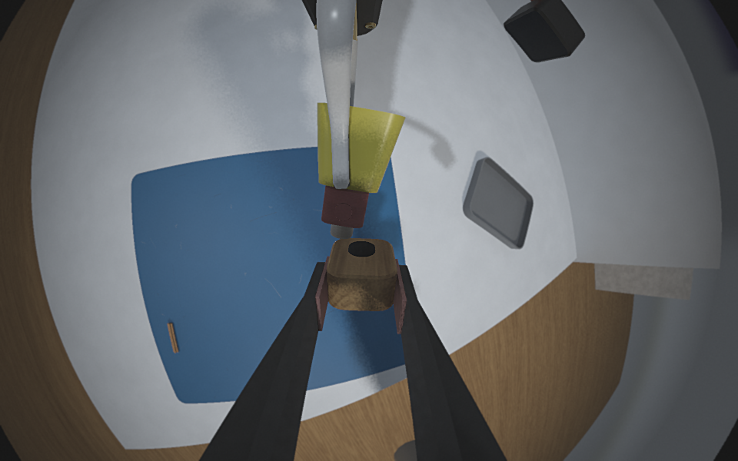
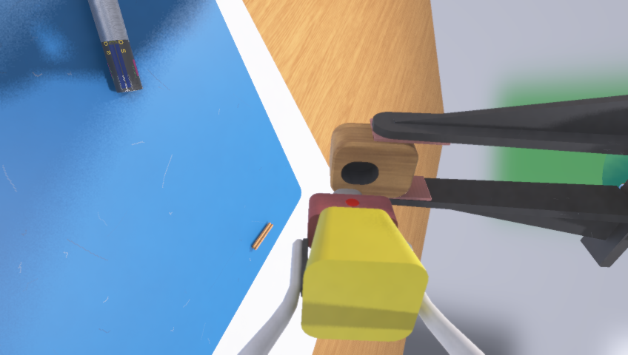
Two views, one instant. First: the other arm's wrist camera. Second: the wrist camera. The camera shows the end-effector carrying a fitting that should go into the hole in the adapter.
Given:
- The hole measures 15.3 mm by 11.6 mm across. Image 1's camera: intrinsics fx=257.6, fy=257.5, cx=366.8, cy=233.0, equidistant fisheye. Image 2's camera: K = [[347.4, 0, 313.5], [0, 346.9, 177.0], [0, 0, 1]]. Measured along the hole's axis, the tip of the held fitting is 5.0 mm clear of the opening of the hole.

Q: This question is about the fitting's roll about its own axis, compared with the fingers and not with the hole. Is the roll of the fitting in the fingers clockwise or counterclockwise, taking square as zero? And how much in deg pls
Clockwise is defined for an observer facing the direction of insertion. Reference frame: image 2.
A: 2° clockwise

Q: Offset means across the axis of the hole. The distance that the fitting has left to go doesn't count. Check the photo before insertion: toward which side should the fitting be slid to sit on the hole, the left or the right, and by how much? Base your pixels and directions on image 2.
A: The right, 6.5 mm

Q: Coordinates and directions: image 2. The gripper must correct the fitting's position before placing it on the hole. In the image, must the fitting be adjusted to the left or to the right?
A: To the right
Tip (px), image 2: [346, 198]

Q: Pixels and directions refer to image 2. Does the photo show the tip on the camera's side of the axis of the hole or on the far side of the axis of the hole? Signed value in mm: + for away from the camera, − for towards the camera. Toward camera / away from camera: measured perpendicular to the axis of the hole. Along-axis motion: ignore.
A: 8.0

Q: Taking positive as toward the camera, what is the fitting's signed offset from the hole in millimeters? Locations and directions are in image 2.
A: -8.0 mm
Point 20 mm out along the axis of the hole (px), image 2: [365, 207]
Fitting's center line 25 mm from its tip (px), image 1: [350, 177]
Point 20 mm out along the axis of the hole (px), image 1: [363, 204]
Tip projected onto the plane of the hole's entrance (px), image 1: [341, 243]

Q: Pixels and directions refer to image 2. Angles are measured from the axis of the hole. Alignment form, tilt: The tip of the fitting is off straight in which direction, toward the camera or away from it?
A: The tip is off straight by 8° away from the camera.

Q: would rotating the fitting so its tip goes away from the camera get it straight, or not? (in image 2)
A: no
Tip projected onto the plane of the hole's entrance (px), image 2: [346, 190]
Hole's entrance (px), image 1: [361, 248]
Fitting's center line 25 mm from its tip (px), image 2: [352, 238]
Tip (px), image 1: [341, 232]
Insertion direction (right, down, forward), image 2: [0.01, -0.62, 0.79]
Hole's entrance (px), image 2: [359, 173]

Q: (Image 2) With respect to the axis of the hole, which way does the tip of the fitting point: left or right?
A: Left

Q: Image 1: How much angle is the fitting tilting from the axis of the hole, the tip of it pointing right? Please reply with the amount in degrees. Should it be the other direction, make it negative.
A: -8

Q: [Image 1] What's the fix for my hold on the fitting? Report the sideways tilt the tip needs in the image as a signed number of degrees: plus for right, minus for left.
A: 8°

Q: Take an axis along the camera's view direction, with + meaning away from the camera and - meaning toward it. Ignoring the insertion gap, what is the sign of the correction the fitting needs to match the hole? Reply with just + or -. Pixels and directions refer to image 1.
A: -

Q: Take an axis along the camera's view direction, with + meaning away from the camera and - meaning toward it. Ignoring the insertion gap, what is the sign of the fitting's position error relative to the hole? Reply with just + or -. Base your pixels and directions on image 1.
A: +
